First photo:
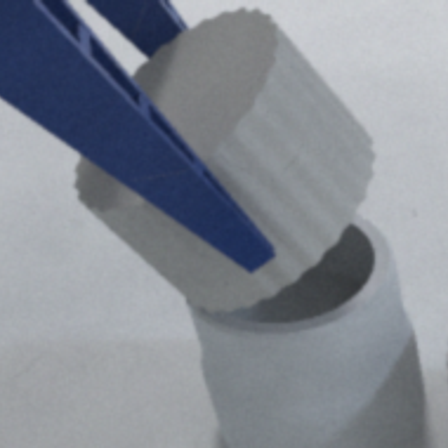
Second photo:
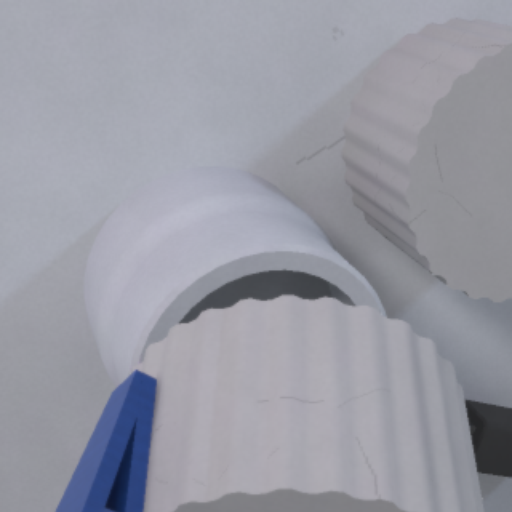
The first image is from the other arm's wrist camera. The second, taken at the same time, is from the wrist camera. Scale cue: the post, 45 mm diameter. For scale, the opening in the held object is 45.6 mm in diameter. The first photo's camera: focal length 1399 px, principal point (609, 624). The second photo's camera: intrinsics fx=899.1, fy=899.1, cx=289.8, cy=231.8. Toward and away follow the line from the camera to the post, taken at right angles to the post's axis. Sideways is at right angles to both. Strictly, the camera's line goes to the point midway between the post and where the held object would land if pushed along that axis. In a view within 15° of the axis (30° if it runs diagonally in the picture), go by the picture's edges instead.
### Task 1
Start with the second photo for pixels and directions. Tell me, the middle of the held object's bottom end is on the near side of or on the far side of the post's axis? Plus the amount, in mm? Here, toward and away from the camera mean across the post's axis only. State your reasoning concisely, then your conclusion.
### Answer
The second photo: leading end at (293, 415), post at (267, 375)
The first photo: leading end at (275, 213), post at (288, 265)
Let g be the gap along the axis, d the offset away from the second photo's camera, and s the offset to the right in the second photo
s ≈ 0.0 mm
In the second photo it looks 7.1 mm out along the axis: 0.55 g + 0.83 d = 7.1
In the first photo it looks 10.4 mm out along the axis: 0.79 g - 0.55 d - 0.27 s = 10.4
Solving: g = 13.1 mm, d = -0.1 mm
=> 0.1 mm to the near side
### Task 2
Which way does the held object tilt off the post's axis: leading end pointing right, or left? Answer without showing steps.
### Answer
Right
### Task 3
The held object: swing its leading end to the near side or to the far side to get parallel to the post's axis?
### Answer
Far side
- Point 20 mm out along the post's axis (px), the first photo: (268, 185)
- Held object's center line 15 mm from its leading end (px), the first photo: (225, 161)
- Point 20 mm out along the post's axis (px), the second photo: (310, 441)
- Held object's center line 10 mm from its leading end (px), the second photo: (293, 472)
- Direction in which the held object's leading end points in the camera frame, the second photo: [0.01, -0.65, 0.76]
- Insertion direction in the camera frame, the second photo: [-0.33, -0.32, 0.89]
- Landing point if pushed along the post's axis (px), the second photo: (266, 375)
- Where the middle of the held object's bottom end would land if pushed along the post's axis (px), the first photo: (288, 264)
